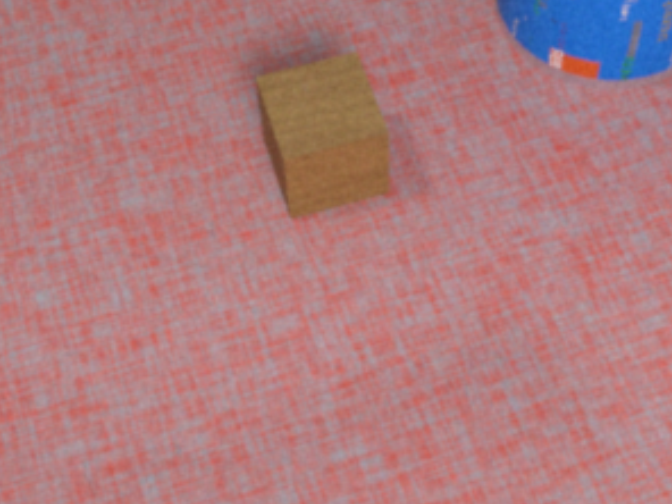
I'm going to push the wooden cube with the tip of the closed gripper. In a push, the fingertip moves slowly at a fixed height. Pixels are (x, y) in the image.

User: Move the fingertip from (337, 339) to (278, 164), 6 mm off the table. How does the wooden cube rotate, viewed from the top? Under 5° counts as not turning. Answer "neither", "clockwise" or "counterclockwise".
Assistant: clockwise
